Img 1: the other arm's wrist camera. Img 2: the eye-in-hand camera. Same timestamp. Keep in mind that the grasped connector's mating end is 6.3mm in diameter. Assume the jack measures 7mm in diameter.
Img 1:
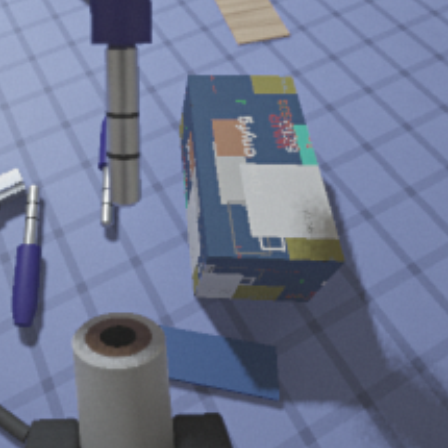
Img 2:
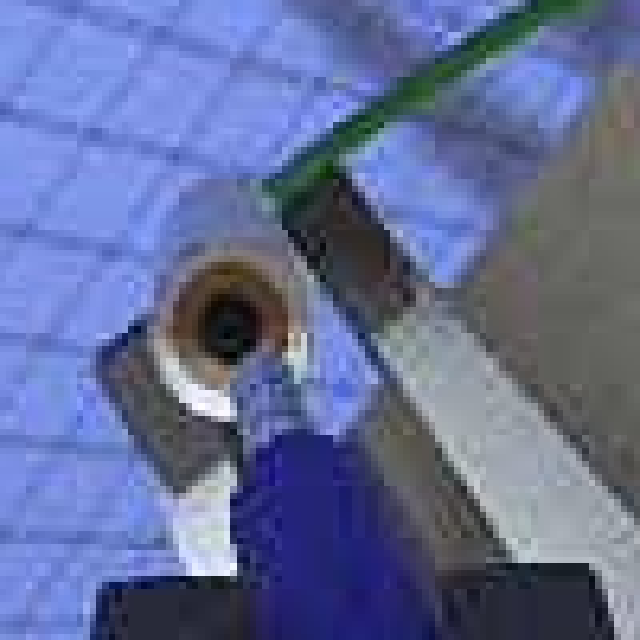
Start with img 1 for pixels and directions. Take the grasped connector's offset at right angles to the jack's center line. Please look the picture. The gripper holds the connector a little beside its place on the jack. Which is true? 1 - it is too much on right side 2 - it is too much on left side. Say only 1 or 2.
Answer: 1
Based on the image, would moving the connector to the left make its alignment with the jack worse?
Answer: No
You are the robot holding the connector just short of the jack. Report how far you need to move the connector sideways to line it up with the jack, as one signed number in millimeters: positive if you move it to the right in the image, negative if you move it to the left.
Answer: -3.3 mm
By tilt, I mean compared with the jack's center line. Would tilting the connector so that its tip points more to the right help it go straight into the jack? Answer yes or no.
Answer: yes
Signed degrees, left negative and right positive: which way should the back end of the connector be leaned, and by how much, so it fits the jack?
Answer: -4°
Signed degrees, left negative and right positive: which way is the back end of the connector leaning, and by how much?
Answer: +4°
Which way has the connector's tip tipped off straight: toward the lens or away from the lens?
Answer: Away from the lens, by 2°.
